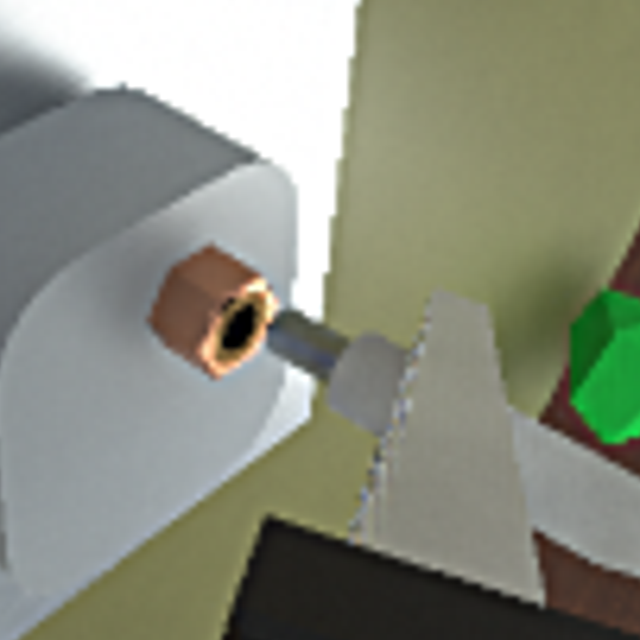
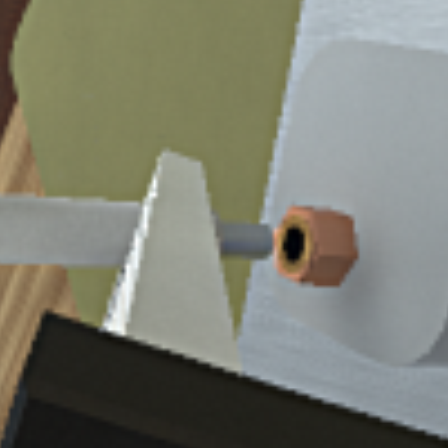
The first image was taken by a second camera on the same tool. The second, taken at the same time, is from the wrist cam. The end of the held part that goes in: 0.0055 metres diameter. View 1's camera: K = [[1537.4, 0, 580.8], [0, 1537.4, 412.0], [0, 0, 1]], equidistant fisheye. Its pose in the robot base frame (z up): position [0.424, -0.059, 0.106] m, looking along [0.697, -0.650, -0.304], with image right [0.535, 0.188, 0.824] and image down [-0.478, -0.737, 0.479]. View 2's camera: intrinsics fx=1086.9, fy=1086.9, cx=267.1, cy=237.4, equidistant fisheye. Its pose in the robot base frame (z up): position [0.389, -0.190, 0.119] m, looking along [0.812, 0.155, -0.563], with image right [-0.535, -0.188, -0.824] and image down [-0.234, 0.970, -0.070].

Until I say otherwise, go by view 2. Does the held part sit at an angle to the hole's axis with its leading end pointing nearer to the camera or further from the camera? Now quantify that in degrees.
1 deg nearer
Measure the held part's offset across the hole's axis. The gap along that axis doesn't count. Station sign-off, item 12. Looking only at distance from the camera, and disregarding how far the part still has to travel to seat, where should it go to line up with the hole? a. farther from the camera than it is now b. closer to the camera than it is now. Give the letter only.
b
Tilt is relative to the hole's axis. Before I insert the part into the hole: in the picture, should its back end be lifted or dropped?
Lifted
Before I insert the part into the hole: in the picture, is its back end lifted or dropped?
Dropped
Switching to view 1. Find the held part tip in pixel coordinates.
[276, 326]
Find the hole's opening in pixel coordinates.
[239, 328]
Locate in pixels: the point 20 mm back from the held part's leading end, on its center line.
[423, 411]
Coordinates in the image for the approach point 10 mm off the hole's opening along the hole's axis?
[309, 372]
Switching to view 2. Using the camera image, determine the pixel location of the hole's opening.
[293, 244]
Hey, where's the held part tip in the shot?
[268, 241]
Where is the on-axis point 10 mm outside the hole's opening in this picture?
[239, 239]
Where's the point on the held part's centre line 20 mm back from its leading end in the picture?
[152, 236]
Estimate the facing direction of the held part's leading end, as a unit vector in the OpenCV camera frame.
[0.83, 0.04, 0.55]
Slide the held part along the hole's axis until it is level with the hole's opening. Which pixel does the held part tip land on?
[283, 243]
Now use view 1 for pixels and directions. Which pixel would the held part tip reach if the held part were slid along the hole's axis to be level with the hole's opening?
[256, 314]
